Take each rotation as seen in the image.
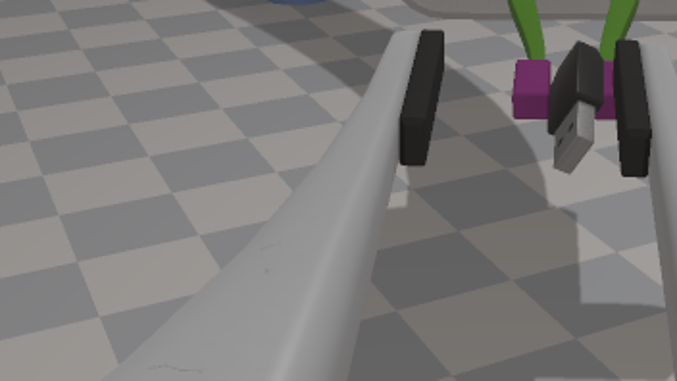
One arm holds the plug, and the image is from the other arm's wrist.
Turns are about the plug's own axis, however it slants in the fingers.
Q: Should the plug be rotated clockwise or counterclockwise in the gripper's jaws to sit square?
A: Counterclockwise
